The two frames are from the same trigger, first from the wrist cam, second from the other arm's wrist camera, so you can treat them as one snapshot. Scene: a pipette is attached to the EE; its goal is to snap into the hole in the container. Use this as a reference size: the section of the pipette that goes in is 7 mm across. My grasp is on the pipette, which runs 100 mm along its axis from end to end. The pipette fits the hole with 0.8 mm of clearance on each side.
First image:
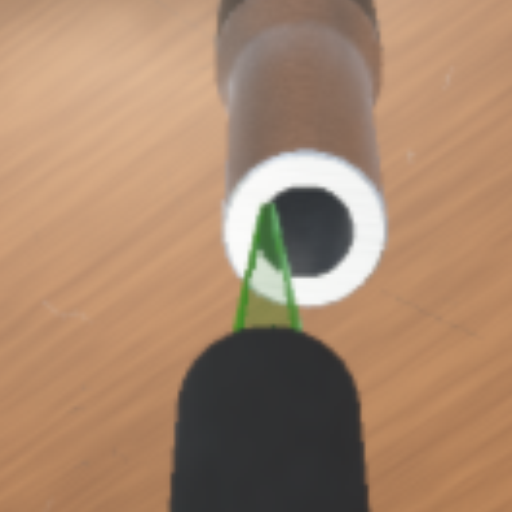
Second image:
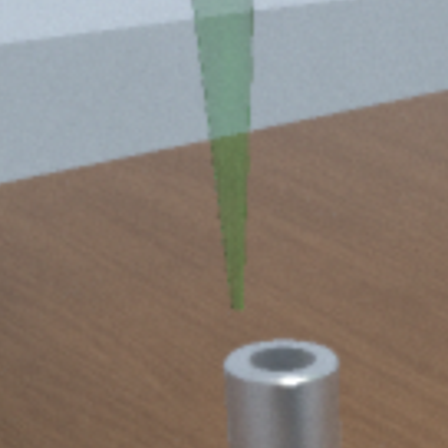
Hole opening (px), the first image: (305, 231)
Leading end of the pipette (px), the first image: (266, 208)
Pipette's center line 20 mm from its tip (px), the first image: (267, 301)
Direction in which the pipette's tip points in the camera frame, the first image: [0.00, -0.24, 0.97]
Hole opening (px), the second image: (282, 359)
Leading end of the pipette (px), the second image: (237, 308)
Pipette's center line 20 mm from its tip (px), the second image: (229, 144)
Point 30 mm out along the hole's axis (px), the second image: (275, 122)
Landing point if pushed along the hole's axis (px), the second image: (239, 369)
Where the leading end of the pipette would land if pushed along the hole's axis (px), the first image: (266, 175)

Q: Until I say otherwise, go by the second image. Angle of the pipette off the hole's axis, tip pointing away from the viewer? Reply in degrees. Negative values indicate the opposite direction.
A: 0

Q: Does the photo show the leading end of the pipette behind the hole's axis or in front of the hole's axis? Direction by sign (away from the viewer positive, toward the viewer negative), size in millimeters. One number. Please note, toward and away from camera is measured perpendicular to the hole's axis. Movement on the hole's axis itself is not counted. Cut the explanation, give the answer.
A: -3.1

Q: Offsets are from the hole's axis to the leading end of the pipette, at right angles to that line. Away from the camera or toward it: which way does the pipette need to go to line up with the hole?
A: away

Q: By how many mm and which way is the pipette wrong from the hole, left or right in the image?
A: 5.3 mm left

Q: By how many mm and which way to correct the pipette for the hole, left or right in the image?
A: 5.3 mm right
